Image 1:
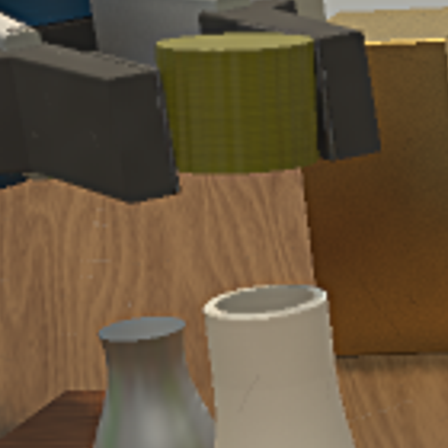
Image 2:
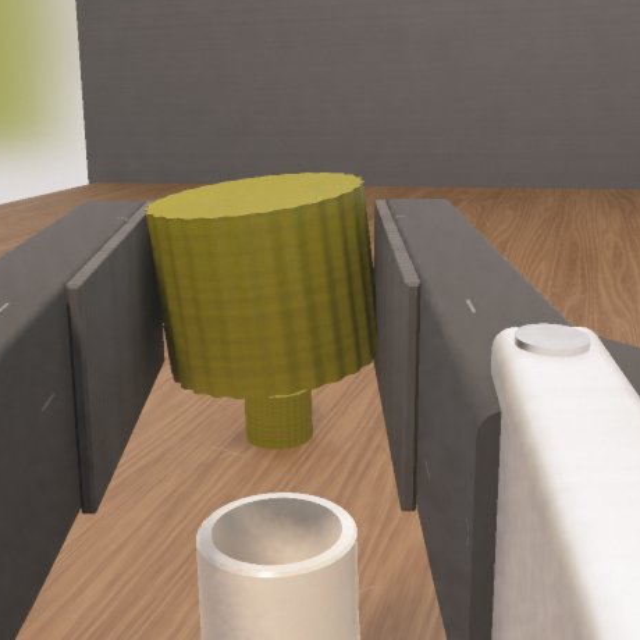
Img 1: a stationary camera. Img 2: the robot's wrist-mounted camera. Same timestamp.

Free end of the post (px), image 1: x=265, y=300
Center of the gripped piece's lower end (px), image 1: x=240, y=163
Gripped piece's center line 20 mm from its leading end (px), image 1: x=234, y=51
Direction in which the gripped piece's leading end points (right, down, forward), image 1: [0.01, 0.98, 0.21]
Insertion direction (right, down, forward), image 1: [0.07, 0.95, 0.29]
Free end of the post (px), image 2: x=276, y=529
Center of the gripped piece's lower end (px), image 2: x=277, y=354
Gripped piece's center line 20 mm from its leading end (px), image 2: x=256, y=206
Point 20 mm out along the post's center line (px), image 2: x=271, y=390
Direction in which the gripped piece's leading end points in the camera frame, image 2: [0.12, 0.97, 0.21]
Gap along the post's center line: 25.5 mm
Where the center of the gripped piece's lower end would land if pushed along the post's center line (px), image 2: x=283, y=533
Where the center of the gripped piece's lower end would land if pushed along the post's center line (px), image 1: x=257, y=299
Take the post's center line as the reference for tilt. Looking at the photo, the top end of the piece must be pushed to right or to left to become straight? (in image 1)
left
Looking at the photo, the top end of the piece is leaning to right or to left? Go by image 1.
right
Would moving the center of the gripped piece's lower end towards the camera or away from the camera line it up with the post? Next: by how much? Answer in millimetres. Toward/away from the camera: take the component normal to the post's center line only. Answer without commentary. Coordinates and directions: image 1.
Towards, 1.0 mm
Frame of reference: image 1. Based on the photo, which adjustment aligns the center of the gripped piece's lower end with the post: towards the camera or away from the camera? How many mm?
Towards, 1.0 mm
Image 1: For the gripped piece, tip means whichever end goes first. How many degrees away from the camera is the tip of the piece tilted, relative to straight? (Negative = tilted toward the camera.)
-4°
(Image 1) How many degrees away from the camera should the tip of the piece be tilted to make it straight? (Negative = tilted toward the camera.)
4°
